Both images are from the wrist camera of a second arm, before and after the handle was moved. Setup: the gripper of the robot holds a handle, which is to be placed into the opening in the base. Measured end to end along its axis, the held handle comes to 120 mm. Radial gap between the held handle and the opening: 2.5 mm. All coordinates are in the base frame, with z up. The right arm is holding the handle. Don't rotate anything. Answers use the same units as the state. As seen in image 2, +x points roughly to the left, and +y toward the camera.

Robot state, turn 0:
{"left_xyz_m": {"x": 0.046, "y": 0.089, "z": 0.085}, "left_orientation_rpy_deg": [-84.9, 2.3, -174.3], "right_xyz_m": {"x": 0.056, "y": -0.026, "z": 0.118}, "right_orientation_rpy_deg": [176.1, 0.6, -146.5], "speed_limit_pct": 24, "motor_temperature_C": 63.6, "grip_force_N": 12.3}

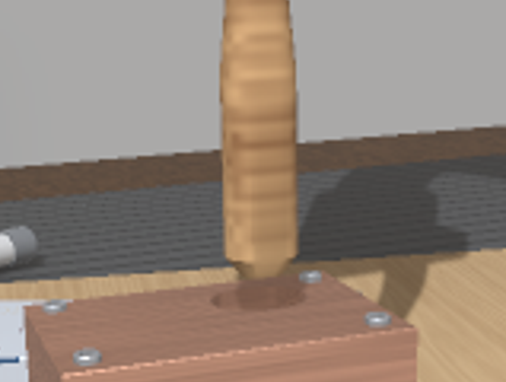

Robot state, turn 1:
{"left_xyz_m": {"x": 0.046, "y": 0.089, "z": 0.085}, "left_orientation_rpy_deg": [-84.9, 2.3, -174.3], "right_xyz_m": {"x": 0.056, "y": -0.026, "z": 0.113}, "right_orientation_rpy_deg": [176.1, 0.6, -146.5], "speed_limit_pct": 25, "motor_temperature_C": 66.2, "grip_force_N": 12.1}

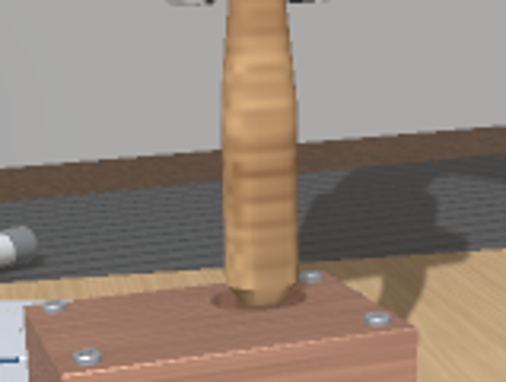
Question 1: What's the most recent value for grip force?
12.1 N

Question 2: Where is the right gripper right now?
{"x": 0.056, "y": -0.026, "z": 0.113}

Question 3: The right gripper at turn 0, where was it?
{"x": 0.056, "y": -0.026, "z": 0.118}
